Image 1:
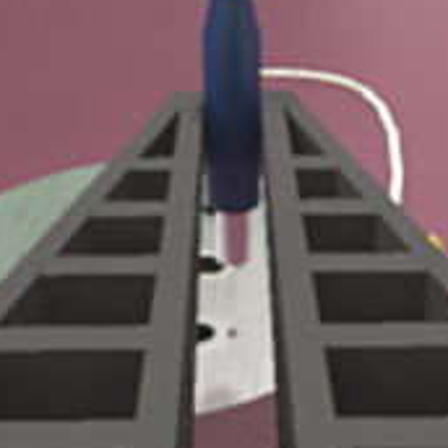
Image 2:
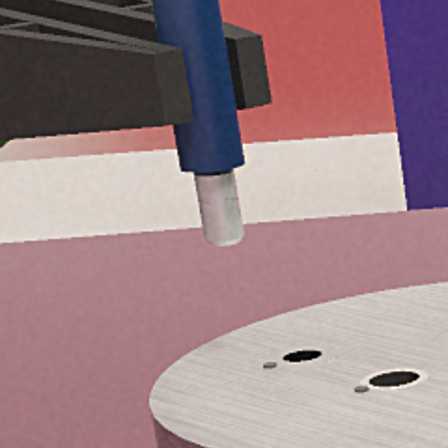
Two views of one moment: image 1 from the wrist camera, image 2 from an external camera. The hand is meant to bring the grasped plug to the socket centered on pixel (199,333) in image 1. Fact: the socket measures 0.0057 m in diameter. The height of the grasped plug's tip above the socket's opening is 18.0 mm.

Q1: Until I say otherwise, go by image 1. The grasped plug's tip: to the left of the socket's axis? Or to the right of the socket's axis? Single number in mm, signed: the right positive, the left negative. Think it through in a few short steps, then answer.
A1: Tip at [233, 260], socket at [199, 333]
Gap along the axis ≈ 18.0 mm
Pushed straight in, it lands at [234, 352]
Its miss has a component of 35.2 px to the right
Scale that way ≈ 5.9 px/mm
Offset = 35.2 / 5.9 = 6.0 mm
So: +6.0

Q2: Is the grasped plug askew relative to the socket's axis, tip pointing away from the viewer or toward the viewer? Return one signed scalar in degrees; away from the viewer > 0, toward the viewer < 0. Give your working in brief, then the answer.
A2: Tip at [233, 260]
30 mm back along its center line: [232, 88]
If it were straight, that would be at [232, 88]
The difference has a component of 0.0 px away from the viewer
At about 2.65 px/mm, that's 0.0 / 2.65 = 0.0 mm
Its rear end leans asin(0.0 / 30) = 0° that way
So: 0

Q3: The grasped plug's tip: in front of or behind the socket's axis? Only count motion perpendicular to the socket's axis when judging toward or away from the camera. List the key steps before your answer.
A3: Image 1: tip at [233, 260], socket at [199, 333]
Image 2: tip at [225, 242], socket at [302, 356]
Let g be the gap along the axis, d the offset away from image 1's camera, and s the offset to the right in image 1
s ≈ 6.0 mm
In image 1 it looks 11.0 mm out along the axis: 0.8 g + 0.6 d - 0.01 s = 11.0
In image 2 it looks 17.4 mm out along the axis: 0.96 g - 0.22 d - 0.18 s = 17.4
Solving: g = 18.0 mm, d = -5.5 mm
So: In front

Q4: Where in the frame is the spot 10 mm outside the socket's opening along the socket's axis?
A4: [197, 284]

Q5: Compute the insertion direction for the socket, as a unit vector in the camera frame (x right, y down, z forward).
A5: [0.01, 0.93, 0.37]

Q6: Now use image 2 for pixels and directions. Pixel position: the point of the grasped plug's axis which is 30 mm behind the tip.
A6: [189, 28]

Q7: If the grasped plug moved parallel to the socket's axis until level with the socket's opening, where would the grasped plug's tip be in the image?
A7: [245, 362]
